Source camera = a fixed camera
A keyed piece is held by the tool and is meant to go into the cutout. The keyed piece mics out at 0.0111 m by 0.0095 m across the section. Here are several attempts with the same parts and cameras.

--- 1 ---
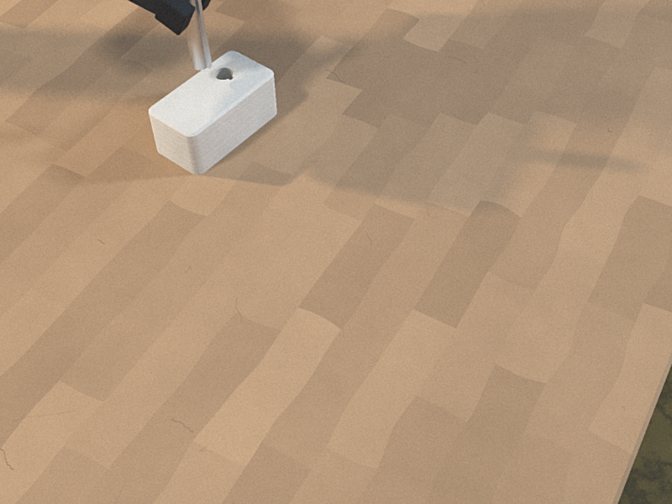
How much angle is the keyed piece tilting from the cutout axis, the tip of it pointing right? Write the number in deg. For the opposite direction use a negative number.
1
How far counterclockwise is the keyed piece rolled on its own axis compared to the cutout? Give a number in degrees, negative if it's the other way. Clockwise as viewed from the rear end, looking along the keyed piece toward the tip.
12
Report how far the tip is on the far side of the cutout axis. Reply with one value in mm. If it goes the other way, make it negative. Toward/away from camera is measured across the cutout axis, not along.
-4.3

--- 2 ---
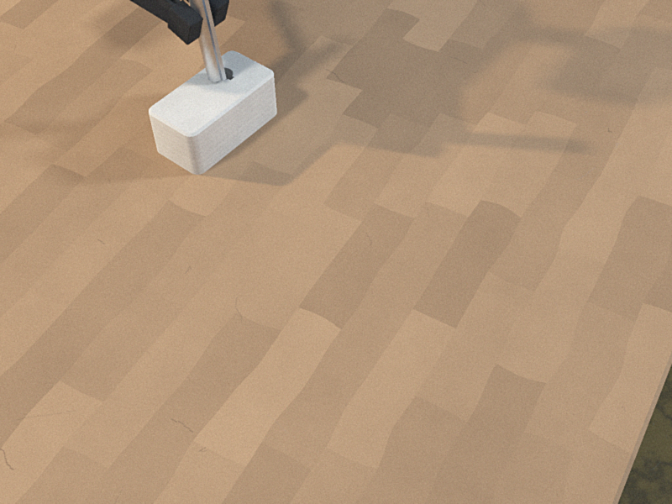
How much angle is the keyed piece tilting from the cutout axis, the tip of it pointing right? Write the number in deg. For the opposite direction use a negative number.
4
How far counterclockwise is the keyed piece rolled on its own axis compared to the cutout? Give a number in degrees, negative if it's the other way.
0
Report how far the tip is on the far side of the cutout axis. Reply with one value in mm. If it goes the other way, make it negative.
-3.1
